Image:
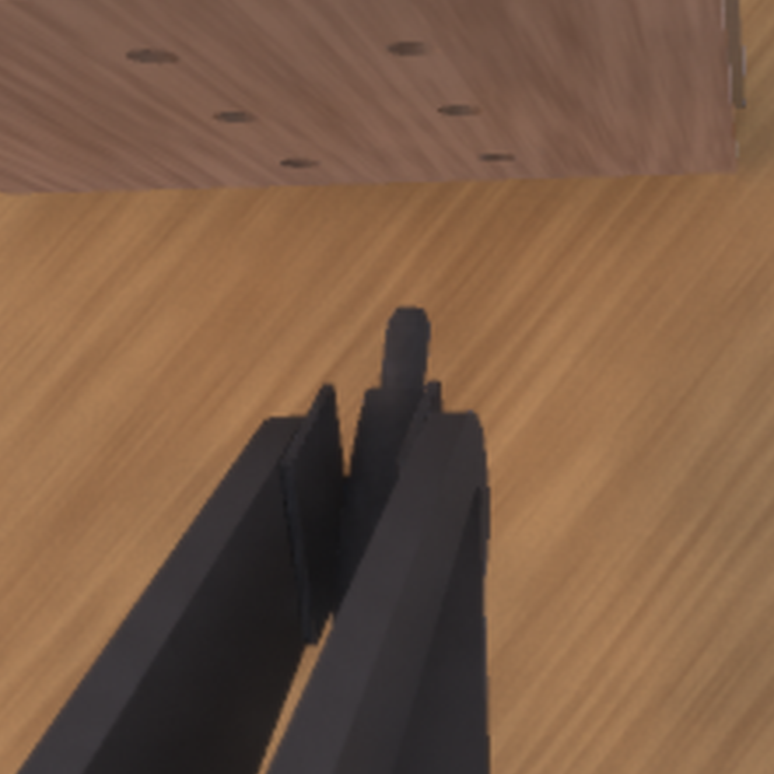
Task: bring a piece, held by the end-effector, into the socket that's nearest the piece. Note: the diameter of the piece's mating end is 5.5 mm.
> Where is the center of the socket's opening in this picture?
(460,110)

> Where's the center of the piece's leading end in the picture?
(411,309)

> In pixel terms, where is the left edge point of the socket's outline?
(437,110)

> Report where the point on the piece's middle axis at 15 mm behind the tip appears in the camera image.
(397,429)

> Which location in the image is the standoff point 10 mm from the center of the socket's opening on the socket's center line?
(460,187)

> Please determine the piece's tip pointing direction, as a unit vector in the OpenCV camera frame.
[0.06, -0.96, 0.27]

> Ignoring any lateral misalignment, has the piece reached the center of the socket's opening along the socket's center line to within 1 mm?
no

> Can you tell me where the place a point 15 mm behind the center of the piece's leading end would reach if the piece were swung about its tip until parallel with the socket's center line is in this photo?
(409,430)

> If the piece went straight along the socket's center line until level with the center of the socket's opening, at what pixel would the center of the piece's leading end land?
(413,109)

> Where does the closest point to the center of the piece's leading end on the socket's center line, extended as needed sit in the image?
(459,309)

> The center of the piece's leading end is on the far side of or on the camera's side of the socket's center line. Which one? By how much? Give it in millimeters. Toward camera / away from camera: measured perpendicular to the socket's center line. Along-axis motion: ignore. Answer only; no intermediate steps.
1 mm to the camera's side

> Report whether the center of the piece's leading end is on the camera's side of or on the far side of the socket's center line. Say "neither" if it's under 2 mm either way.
neither

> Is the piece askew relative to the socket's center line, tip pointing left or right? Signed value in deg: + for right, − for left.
6

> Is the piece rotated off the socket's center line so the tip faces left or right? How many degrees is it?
6° right
